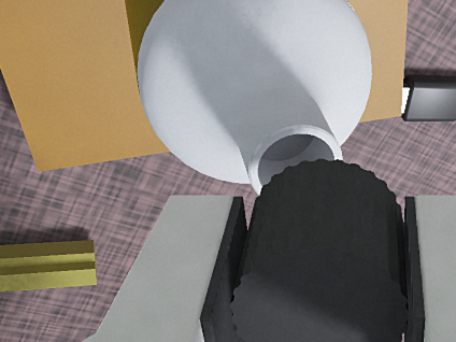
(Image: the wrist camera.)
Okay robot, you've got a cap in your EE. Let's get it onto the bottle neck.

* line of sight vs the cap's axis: 36°
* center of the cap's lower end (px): (327, 224)
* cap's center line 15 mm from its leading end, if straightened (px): (356, 290)
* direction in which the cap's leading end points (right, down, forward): [0.00, -0.62, 0.79]
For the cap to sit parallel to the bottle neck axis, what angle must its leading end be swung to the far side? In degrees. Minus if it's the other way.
-9
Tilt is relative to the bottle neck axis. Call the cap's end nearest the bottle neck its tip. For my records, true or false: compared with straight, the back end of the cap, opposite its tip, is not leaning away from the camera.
True
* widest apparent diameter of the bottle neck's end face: 96 px
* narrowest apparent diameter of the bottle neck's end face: 78 px
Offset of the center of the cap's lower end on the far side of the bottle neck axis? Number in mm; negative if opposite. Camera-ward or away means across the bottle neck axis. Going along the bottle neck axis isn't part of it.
-4
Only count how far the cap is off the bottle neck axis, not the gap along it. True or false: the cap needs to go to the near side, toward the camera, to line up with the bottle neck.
False
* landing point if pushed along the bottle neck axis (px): (294, 148)
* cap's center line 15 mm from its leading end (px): (322, 288)
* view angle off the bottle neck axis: 37°
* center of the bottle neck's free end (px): (296, 168)
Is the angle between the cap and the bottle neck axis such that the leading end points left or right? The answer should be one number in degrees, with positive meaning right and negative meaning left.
16
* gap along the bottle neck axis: 22 mm
